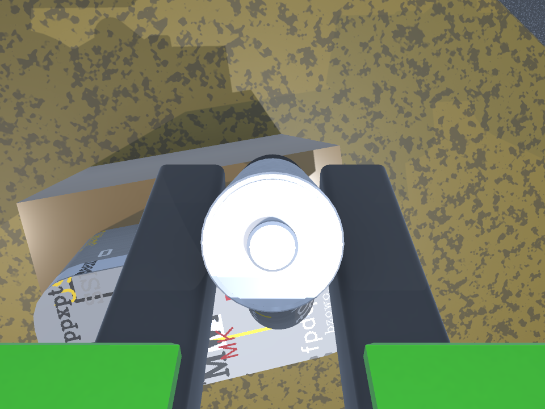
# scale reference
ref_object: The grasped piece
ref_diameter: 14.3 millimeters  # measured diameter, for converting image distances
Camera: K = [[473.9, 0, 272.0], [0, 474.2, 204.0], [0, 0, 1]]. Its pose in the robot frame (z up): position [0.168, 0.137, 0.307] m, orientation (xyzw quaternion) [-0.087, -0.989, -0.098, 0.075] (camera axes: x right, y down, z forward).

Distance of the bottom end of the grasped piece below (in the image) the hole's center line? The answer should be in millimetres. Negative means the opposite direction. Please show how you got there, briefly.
Leading end at (272, 189), hole at (281, 297)
Gap along the axis ≈ 16.9 mm
Pushed straight in, it lands at (260, 179)
Its miss has a component of 119.2 px toward the top of the picture
Scale that way ≈ 3.97 px/mm
Offset = 119.2 / 3.97 = 30.0 mm
So: -30.0

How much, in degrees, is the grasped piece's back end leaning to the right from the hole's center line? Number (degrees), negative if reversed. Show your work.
Leading end at (272, 189)
50 mm back along its center line: (272, 244)
If it were straight, that would be at (354, 263)
The difference has a component of 80.3 px to the left
At about 9.75 px/mm, that's 80.3 / 9.75 = 8.2 mm
Its back end leans asin(8.2 / 50) = 9° that way, so its leading end points to the right
So: -9

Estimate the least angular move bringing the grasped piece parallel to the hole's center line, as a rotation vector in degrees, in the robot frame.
[-4, -9, 0]

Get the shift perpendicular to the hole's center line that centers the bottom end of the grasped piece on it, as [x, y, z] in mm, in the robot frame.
[-0.2, 30.4, 0.0]

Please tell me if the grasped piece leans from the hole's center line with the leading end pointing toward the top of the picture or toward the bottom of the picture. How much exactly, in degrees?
Down, 3°

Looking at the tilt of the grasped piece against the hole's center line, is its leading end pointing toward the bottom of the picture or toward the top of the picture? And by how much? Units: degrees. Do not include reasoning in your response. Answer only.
Down, 3°

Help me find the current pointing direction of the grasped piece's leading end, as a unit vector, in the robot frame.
[-0.16, 0.07, -0.99]
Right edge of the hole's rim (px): (314, 295)
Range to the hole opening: 12.1 cm
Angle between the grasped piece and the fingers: 27°
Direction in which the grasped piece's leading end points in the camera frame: [0.00, -0.14, 0.99]
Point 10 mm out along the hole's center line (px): (289, 313)
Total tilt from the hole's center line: 10°
